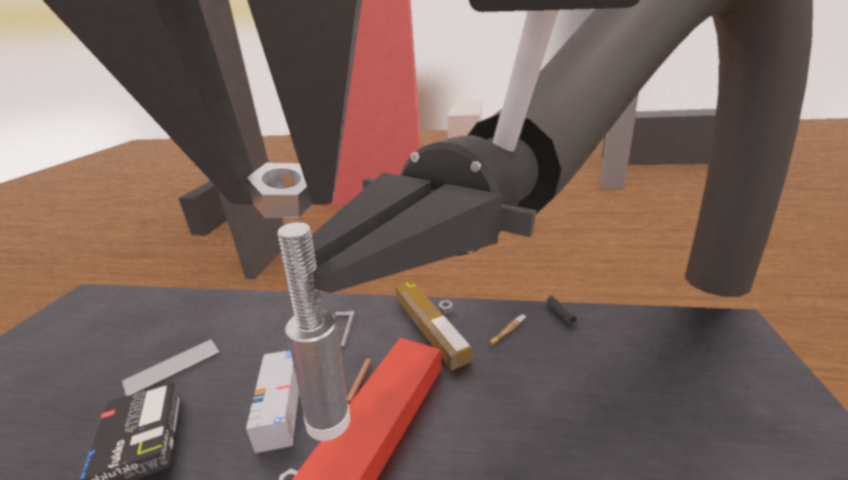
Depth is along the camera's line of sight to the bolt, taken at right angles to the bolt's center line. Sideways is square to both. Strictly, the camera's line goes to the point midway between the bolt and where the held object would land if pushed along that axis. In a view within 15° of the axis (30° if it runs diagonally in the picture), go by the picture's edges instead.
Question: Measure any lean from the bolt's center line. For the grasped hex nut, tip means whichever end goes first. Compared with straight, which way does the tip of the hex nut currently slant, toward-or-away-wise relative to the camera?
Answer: Away from the camera
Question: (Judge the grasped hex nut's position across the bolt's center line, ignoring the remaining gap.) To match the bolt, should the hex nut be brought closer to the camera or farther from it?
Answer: Closer
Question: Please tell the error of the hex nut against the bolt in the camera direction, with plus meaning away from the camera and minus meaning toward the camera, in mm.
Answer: +1.2 mm
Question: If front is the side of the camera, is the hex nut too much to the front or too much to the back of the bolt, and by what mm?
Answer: Too much to the back, 1.2 mm.
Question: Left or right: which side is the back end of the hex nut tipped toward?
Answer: Right
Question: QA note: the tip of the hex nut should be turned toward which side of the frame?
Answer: Right
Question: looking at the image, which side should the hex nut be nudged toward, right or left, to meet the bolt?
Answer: right
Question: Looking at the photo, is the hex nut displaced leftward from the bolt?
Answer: Yes
